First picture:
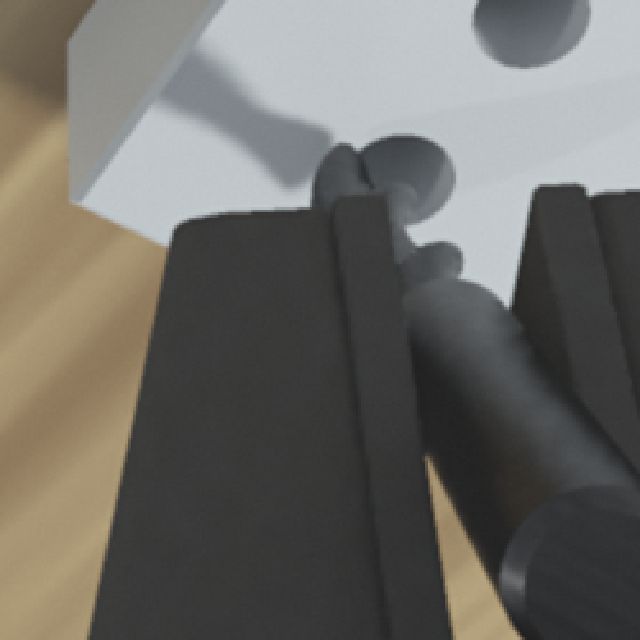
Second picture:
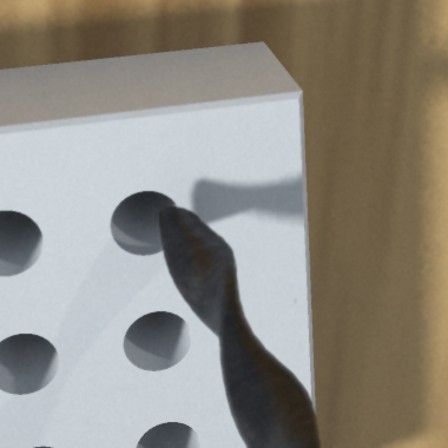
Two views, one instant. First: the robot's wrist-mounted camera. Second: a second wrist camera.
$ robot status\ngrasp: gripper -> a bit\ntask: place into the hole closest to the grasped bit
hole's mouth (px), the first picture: (398, 181)
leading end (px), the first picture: (349, 190)
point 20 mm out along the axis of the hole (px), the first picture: (446, 382)
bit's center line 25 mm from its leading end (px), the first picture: (407, 281)
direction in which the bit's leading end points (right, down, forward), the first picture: [-0.03, -0.17, 0.99]
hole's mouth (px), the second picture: (146, 223)
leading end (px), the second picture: (181, 220)
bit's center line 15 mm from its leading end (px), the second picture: (240, 343)
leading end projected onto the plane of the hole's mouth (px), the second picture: (179, 210)
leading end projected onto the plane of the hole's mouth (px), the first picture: (345, 170)

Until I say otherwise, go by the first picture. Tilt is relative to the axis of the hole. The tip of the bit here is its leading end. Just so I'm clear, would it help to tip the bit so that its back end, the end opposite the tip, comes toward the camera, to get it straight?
No

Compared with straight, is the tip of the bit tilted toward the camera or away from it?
The tip is tilted 23° away from the camera.

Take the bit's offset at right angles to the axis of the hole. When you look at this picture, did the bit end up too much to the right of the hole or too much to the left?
left

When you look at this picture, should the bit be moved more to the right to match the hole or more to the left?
right

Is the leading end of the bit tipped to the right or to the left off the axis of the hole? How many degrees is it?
5° left

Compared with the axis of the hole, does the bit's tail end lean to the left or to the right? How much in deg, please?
5° right

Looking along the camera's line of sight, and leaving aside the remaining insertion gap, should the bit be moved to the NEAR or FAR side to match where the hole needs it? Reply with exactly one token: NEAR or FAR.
FAR

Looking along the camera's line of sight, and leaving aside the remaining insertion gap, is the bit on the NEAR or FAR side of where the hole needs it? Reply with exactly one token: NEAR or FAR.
NEAR

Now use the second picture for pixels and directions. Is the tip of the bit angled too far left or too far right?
Too far left

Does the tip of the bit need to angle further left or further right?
Further right

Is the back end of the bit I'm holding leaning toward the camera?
No.
